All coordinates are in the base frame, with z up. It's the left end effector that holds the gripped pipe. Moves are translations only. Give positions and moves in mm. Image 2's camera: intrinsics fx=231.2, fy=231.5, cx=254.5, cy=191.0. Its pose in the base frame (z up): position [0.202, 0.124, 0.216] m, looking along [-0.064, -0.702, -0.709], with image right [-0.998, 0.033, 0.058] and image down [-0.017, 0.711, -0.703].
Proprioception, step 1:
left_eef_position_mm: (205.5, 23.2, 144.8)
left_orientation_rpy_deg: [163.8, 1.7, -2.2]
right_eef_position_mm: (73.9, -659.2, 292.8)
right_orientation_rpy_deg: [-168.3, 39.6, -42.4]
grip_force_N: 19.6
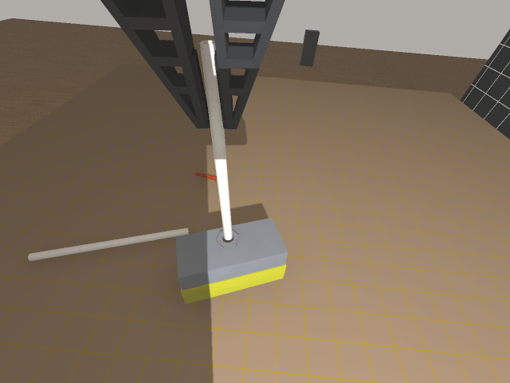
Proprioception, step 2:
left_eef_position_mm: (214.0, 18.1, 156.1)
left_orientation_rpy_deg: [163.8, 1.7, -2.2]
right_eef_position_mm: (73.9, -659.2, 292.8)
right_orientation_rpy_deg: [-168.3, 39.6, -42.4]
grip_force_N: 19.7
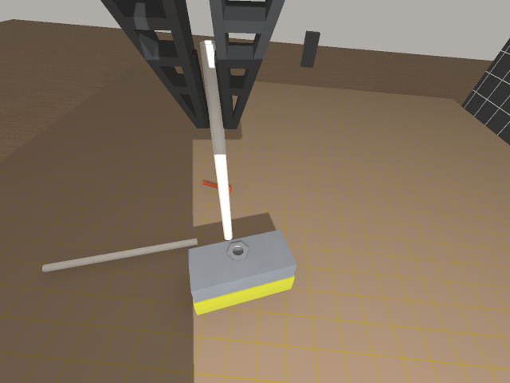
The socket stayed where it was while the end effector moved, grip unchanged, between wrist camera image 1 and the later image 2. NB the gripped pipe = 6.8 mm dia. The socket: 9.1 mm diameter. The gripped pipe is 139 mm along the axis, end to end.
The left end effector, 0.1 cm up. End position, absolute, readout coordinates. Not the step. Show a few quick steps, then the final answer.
Now at (214.0, 18.1, 156.1)
Move by (0.0, 0.0, 1.0)
x: 214.0 + 0.0 = 214.0
y: 18.1 + 0.0 = 18.1
z: 156.1 + 1.0 = 157.1
=> (214.0, 18.1, 157.1)

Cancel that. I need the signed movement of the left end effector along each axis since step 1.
(8.5, -5.1, 11.3)

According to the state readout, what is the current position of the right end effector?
(73.9, -659.2, 292.8)
